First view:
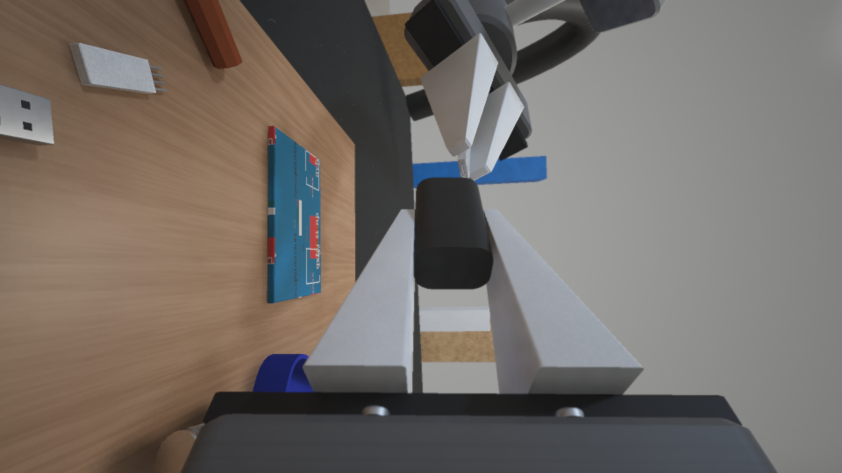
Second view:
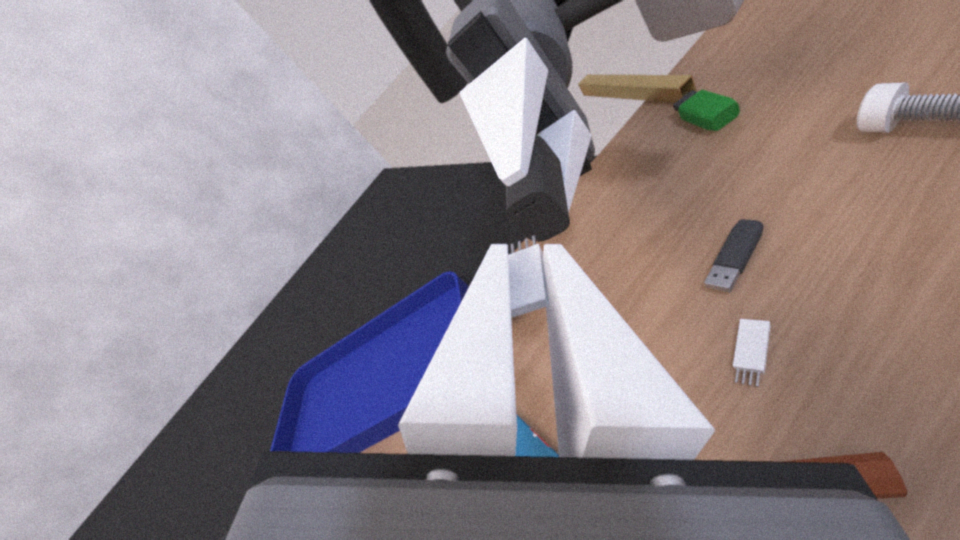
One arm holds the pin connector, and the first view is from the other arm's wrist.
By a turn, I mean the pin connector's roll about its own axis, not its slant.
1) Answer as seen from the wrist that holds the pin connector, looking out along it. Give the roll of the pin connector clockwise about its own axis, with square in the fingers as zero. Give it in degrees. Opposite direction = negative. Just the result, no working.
-25

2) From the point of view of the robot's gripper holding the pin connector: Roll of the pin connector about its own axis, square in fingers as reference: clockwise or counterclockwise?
counterclockwise

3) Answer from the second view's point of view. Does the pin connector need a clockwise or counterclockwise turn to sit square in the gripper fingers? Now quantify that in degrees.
clockwise, 25°

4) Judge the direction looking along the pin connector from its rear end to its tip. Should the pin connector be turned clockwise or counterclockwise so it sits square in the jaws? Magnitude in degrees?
clockwise, 25°
